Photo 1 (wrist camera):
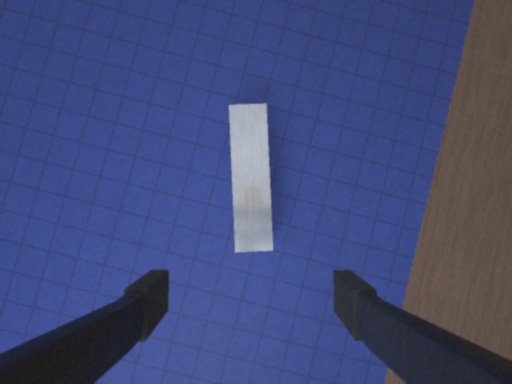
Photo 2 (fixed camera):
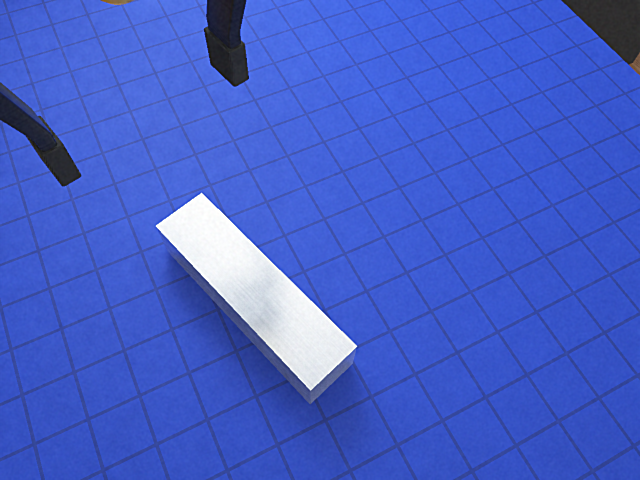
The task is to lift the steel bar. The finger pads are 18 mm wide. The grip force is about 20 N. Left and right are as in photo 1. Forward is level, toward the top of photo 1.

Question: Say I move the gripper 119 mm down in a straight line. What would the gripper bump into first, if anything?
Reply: The table
